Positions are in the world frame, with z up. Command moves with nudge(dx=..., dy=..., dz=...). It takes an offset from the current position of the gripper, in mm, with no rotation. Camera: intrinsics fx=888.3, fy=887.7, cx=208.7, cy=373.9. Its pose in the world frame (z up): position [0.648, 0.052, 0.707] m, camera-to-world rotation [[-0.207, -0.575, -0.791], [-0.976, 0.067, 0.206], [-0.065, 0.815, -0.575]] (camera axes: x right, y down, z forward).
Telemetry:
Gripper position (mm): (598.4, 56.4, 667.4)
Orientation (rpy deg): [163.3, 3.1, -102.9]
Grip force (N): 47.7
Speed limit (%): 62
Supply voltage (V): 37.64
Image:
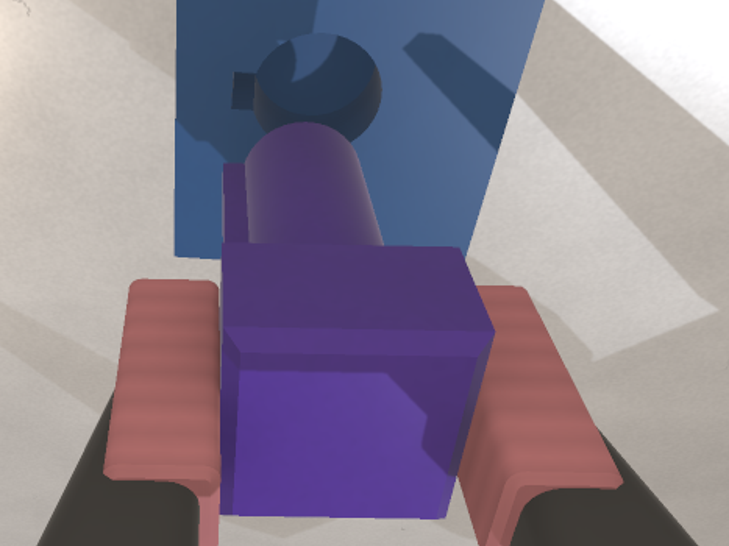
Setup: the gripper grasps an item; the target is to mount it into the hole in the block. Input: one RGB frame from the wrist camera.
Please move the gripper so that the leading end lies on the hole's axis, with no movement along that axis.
nudge(dx=5.4, dy=-2.1, dz=-0.9)
